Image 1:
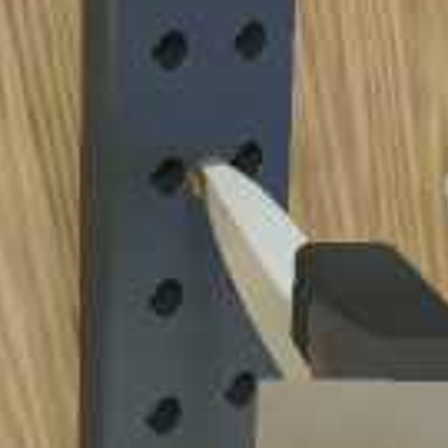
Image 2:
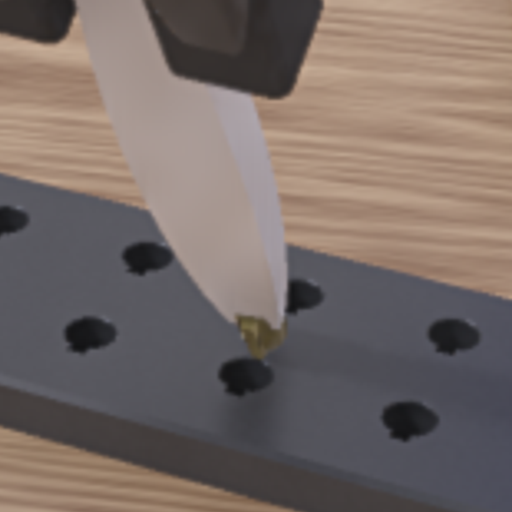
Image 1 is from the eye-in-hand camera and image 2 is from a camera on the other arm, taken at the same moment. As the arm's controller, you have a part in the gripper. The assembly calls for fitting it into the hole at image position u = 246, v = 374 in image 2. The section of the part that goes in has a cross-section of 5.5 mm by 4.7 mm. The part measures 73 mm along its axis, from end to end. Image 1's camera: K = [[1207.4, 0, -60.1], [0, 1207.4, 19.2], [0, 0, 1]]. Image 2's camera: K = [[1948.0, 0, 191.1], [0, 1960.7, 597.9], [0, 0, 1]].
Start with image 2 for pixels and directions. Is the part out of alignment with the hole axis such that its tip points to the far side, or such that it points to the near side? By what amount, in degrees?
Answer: 32° to the far side

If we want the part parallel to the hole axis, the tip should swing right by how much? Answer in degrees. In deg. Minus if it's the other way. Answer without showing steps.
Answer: -9

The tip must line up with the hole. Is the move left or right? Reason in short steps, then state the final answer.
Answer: Tip at (265, 330), hole at (246, 374)
Gap along the axis ≈ 1.8 mm
Pushed straight in, it lands at (264, 344)
Its miss has a component of 16.7 px right
Scale that way ≈ 9.93 px/mm
Offset = 16.7 / 9.93 = 1.7 mm
So: Left

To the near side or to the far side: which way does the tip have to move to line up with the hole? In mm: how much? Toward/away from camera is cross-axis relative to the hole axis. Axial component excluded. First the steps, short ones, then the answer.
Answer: Image 2: tip at (265, 330), hole at (246, 374)
Image 1: tip at (209, 173), hole at (170, 176)
Let g be the gap along the axis, d the offset away from image 2's camera, and s the offset to the right in image 2
s ≈ 1.7 mm
In image 2 it looks 4.4 mm out along the axis: 0.79 g + 0.61 d = 4.4
In image 1 it looks -2.1 mm across the axis (down is positive): -0.67 d + 0.74 s = -2.1
Solving: g = 1.7 mm, d = 5.0 mm
So: 5.0 mm to the near side
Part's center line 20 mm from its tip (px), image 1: (240, 222)
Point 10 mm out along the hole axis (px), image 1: (224, 194)
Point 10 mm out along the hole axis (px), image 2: (249, 291)
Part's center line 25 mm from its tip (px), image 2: (224, 224)
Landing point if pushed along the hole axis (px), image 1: (199, 170)

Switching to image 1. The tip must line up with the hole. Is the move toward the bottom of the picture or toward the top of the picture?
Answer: Down
